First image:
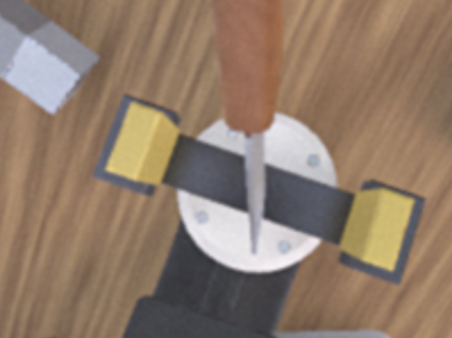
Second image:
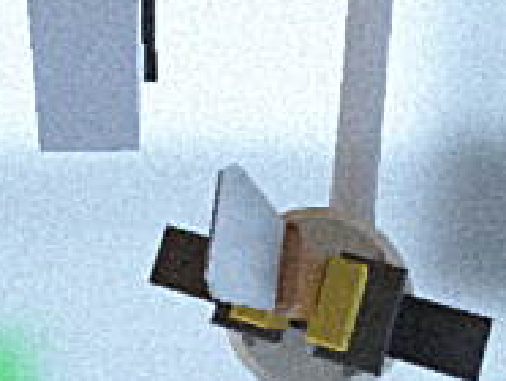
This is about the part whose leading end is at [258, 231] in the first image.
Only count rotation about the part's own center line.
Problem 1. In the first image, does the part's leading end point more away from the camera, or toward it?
away

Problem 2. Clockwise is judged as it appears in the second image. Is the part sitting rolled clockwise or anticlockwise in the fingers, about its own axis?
anticlockwise
